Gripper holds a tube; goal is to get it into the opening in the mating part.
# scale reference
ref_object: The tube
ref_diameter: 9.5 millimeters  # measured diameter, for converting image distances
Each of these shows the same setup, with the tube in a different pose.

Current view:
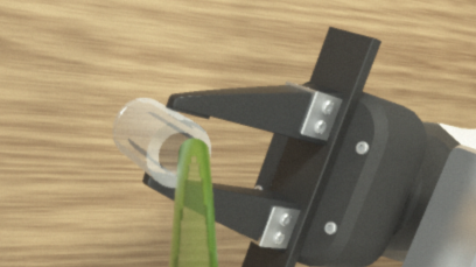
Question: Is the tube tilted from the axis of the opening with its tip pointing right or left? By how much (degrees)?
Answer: 24 degrees right
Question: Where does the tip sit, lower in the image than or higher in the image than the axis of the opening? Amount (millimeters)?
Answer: 3.5 mm higher
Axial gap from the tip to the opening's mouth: 11.5 mm

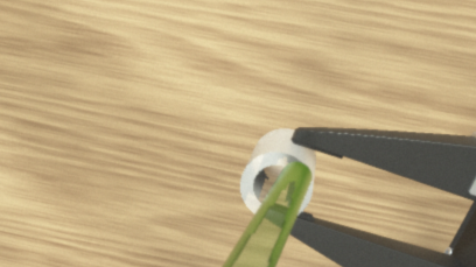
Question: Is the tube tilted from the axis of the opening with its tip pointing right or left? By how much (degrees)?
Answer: 4 degrees right
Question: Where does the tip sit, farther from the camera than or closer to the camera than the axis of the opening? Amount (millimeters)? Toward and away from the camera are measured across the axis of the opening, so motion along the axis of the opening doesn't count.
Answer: 5.8 mm closer
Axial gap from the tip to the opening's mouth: 3.9 mm

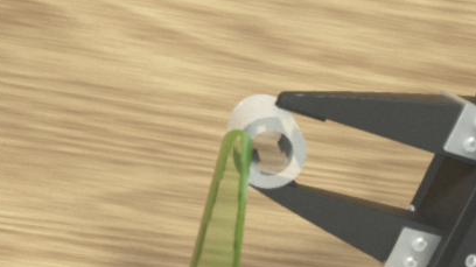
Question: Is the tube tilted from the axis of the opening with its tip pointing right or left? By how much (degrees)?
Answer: 6 degrees right
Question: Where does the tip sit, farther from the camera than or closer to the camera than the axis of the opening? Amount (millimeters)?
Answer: 5.9 mm closer
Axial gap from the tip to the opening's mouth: 1.4 mm
